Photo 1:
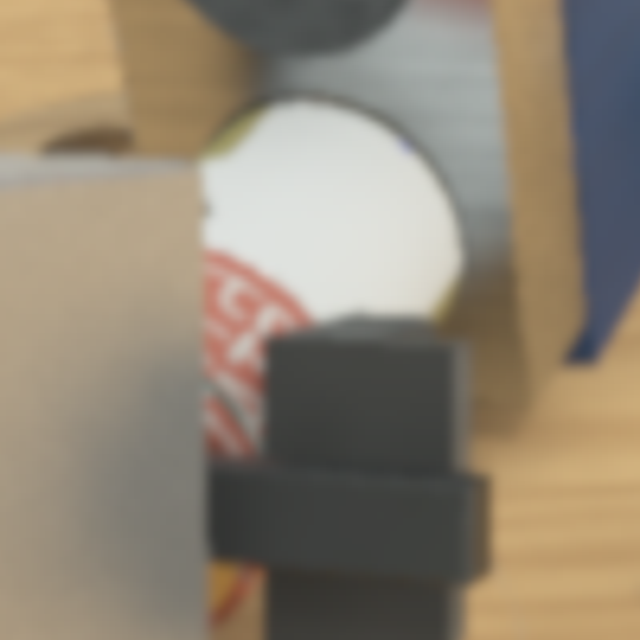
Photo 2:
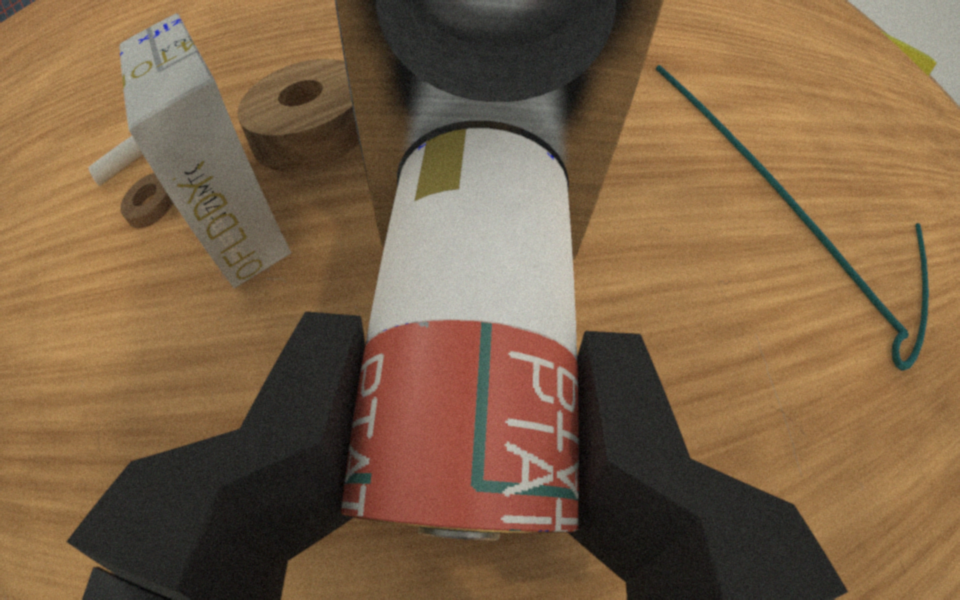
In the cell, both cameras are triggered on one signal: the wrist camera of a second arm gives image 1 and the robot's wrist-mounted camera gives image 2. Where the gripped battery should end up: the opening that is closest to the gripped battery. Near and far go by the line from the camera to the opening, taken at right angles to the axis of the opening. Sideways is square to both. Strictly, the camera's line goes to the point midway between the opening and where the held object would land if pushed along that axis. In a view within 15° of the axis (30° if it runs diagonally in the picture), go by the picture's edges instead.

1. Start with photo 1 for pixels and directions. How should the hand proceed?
It's lined up and straight, so slide it straight in.
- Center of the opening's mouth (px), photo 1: (326, 229)
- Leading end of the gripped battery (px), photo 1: (327, 233)
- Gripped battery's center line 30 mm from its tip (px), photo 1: (226, 355)
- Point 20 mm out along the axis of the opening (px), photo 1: (261, 304)
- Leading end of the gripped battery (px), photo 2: (483, 191)
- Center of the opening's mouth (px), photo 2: (482, 188)
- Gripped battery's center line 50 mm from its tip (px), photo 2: (464, 454)
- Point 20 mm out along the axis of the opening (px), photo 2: (476, 273)
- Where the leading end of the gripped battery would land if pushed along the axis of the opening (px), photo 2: (483, 189)
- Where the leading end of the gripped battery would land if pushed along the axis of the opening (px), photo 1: (328, 232)
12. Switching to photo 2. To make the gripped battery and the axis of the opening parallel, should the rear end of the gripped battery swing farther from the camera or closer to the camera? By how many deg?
Closer, 1°
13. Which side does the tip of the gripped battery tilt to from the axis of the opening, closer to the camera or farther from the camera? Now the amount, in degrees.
Closer, 1°
